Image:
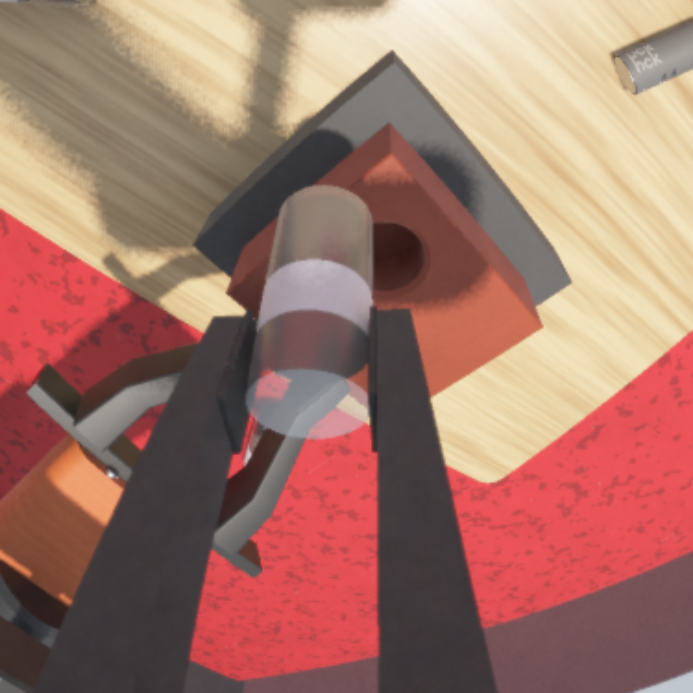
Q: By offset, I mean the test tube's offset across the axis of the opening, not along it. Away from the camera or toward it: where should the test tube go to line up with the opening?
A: Away from it
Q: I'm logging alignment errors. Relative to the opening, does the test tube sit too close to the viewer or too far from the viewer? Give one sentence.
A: It sits too close to the viewer.
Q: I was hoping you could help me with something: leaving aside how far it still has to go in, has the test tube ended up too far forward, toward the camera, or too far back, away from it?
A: forward
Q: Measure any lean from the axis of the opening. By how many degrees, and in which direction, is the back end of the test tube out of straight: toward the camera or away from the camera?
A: 12°, away from the camera
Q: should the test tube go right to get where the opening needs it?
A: yes
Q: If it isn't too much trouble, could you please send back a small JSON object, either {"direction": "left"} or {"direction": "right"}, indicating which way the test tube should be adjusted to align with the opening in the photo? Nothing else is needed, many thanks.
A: {"direction": "right"}
